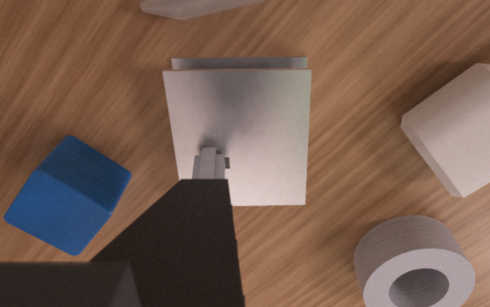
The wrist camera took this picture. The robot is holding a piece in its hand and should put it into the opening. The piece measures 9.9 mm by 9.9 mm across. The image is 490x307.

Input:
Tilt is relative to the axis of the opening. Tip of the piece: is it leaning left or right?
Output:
Left.

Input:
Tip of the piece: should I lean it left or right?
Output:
Right.

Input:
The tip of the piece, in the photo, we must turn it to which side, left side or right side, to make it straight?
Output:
right

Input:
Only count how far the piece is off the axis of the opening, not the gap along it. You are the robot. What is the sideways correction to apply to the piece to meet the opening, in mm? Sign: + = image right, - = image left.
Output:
+1.9 mm

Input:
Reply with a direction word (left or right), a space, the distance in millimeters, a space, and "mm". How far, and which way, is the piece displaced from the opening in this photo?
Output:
left 1.9 mm

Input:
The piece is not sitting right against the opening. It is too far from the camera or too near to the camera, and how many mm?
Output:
Too near to the camera, by 2.6 mm.

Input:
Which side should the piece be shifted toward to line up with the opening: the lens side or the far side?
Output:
the far side
